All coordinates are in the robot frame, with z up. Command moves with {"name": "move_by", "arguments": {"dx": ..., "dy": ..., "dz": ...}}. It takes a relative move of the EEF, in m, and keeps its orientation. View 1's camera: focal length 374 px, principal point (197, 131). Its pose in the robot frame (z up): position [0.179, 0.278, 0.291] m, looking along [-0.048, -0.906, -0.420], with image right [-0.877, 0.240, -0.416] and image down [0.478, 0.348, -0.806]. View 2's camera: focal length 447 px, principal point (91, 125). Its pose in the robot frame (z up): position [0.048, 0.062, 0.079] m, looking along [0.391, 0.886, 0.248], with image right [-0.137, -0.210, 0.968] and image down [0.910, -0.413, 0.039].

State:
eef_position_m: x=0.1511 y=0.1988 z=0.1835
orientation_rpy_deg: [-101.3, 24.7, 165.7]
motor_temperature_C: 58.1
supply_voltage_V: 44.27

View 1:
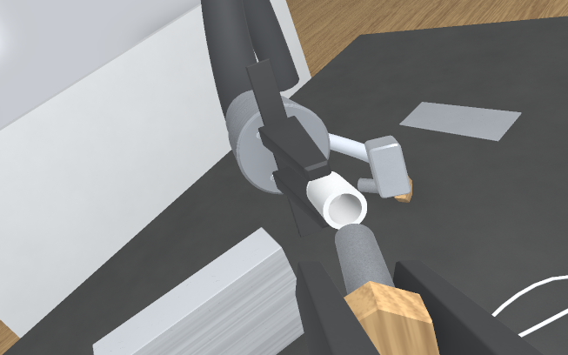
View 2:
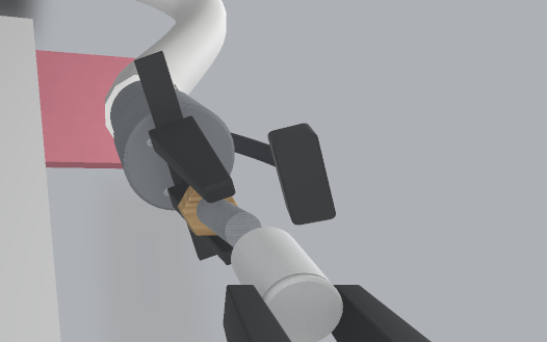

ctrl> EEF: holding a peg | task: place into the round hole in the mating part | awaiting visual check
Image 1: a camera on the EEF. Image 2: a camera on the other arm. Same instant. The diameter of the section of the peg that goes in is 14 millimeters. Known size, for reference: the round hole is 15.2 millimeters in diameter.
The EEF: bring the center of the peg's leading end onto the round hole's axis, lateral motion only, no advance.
{"name": "move_by", "arguments": {"dx": -0.0071, "dy": 0.0021, "dz": -0.0048}}
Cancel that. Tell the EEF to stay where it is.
{"name": "move_by", "arguments": {"dx": 0.0000, "dy": 0.0000, "dz": 0.0000}}
